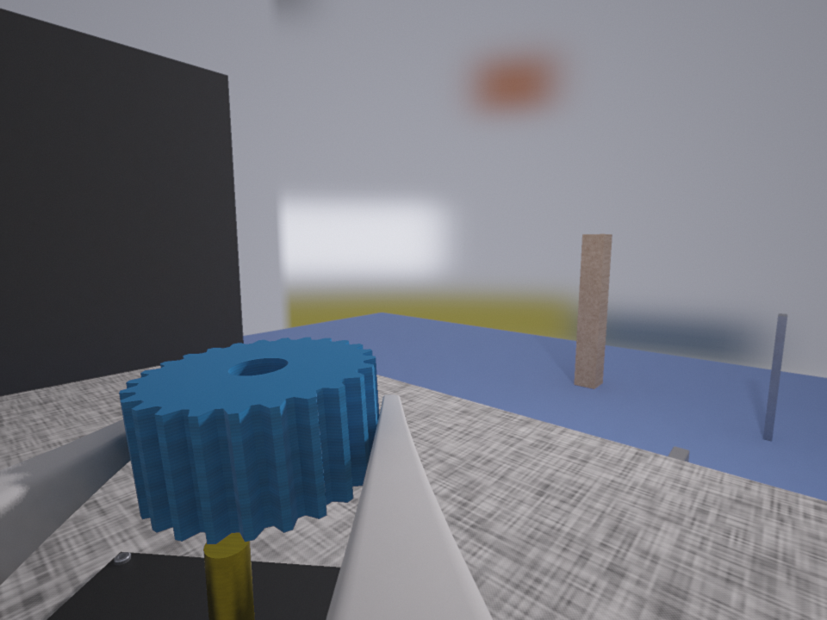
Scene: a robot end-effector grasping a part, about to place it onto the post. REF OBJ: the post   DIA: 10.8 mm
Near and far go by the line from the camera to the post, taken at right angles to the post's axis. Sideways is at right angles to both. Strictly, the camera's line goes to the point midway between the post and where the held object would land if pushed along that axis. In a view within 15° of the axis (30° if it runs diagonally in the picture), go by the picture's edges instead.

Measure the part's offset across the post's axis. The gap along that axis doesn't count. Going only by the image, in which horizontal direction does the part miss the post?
Rightward
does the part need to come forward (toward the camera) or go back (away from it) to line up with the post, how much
back, 9.6 mm
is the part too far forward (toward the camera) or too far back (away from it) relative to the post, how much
too far forward, 9.6 mm
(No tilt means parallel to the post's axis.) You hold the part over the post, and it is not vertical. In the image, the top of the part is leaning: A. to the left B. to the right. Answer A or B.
A
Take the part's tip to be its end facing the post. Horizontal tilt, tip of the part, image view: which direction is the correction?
Left
